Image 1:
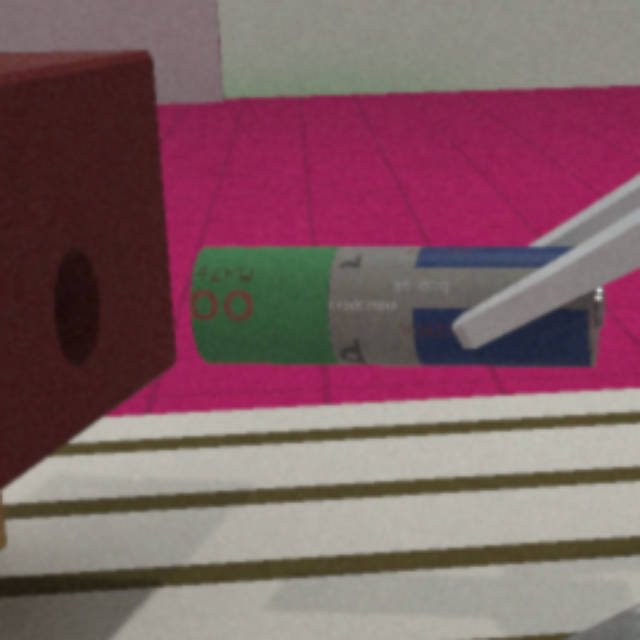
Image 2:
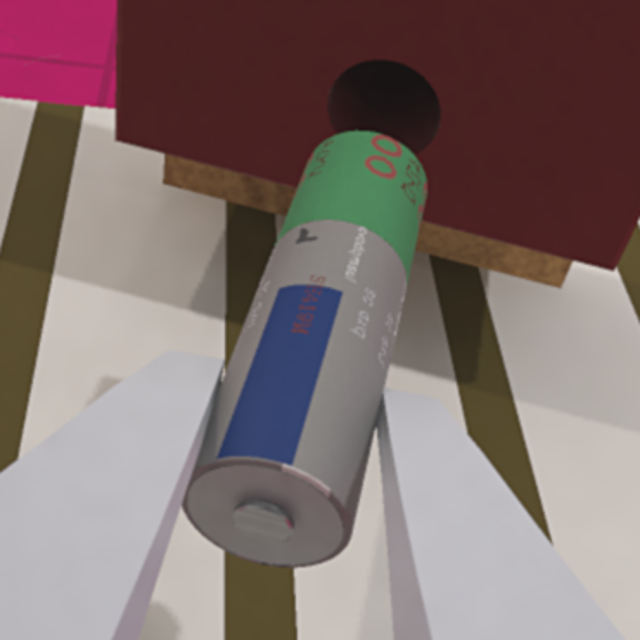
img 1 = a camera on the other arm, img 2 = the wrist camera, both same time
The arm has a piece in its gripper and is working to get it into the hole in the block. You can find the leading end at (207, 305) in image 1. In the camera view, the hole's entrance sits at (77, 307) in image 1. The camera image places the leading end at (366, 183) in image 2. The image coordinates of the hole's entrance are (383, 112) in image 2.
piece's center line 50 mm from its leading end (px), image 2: (301, 395)
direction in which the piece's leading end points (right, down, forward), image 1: [-0.99, -0.02, 0.15]
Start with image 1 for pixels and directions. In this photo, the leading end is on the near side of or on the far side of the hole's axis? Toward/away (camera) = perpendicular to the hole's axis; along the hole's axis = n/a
far side
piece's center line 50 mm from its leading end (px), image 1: (482, 306)
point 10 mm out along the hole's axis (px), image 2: (374, 140)
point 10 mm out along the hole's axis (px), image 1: (130, 308)
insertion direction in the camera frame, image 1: [-0.99, -0.02, 0.15]
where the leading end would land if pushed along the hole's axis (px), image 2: (387, 111)
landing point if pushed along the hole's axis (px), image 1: (79, 304)
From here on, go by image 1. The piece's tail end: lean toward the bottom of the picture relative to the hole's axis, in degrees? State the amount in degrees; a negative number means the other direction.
0
